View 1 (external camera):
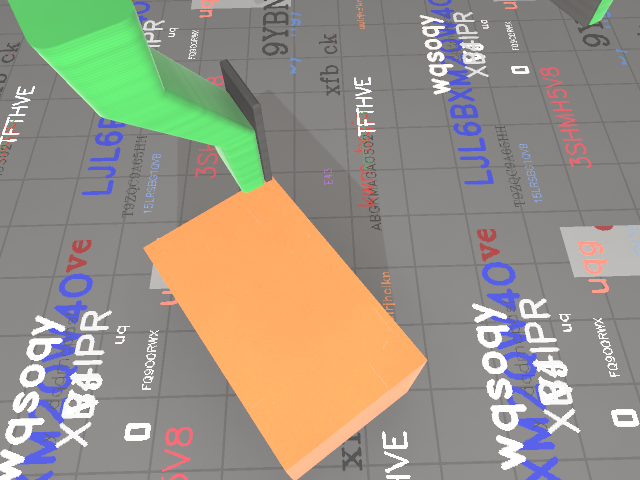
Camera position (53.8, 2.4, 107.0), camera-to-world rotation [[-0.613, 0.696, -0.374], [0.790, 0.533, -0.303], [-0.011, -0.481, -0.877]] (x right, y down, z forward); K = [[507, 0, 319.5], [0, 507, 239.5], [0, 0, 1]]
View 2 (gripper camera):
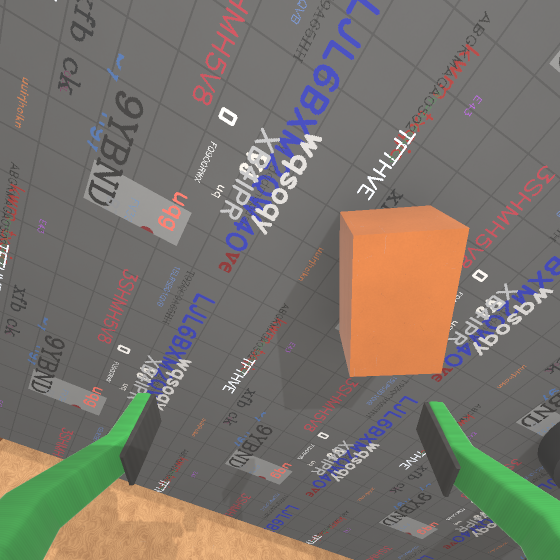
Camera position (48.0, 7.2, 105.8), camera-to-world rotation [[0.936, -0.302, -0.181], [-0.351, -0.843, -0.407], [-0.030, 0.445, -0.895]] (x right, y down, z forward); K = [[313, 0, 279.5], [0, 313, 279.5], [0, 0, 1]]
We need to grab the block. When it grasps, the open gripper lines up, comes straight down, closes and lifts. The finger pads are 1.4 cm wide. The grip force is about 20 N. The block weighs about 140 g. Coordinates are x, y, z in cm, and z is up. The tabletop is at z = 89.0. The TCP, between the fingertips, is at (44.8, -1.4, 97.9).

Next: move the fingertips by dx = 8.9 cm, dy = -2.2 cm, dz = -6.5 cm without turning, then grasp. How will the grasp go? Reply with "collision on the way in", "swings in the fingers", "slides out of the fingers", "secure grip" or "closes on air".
collision on the way in

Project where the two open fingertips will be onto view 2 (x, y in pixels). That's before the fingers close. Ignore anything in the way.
(373, 296) and (555, 300)

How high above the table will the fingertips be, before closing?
2.4 cm

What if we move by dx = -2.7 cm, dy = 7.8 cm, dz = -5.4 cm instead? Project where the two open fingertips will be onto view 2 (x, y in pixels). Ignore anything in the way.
(59, 197) and (275, 201)

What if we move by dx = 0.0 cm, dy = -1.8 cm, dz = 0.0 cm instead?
(183, 439) and (427, 448)

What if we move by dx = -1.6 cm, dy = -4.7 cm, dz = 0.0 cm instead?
(183, 490) and (400, 497)

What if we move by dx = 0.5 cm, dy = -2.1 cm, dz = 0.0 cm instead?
(198, 440) and (443, 449)

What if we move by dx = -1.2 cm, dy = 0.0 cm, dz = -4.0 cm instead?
(169, 345) and (363, 350)

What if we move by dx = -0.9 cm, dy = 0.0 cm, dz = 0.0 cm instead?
(137, 413) and (393, 421)

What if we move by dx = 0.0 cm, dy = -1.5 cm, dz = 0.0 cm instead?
(179, 434) and (426, 442)

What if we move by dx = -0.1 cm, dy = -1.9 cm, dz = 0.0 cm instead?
(182, 441) and (425, 449)
